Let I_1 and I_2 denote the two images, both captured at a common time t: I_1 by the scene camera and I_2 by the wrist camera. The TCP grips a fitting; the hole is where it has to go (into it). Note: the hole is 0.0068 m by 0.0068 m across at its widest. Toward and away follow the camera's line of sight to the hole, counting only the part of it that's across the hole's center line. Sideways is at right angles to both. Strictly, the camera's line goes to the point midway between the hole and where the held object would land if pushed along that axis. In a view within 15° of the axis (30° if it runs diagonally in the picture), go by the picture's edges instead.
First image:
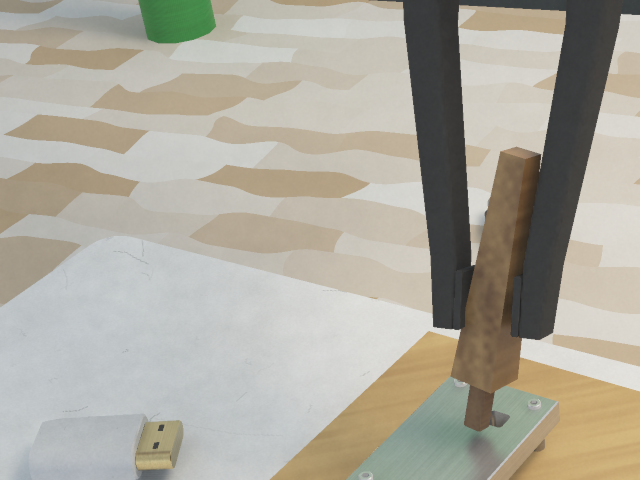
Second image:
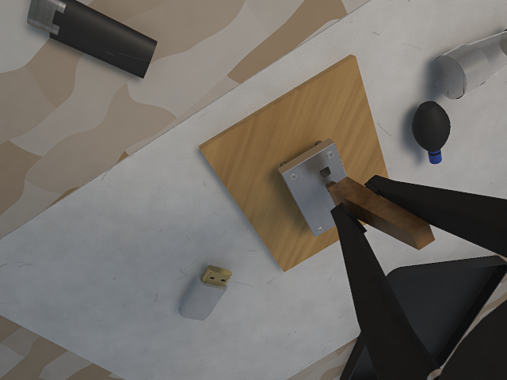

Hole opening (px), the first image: (496, 419)
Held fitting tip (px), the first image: (476, 425)
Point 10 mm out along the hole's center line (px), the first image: (493, 392)
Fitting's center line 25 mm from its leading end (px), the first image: (488, 349)
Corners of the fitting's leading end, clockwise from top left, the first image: (462, 425), (473, 419), (490, 426), (479, 432)
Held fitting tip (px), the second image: (330, 186)
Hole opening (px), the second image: (325, 172)
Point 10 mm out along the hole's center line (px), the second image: (332, 180)
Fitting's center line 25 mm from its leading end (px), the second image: (349, 196)
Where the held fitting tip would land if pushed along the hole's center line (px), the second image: (328, 183)
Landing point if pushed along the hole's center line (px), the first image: (477, 434)
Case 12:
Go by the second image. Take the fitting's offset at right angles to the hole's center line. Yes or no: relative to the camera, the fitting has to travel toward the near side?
Yes
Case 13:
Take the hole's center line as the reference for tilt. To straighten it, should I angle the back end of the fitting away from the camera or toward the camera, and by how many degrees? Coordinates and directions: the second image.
Away from the camera, 14 degrees
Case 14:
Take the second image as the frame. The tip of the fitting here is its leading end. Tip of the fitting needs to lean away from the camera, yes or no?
No
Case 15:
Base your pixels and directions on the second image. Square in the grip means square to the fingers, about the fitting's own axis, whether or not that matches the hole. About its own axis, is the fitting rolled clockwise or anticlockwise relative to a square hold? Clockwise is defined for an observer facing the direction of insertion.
Clockwise
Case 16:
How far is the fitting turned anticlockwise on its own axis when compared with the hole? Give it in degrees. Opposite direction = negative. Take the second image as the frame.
-2
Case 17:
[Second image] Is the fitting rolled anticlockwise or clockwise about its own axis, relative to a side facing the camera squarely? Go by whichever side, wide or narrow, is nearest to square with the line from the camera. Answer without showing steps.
Clockwise
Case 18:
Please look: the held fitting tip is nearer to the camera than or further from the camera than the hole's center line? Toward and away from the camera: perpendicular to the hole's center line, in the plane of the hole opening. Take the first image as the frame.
Nearer
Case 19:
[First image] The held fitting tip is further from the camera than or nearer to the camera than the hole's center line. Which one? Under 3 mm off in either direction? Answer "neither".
Nearer
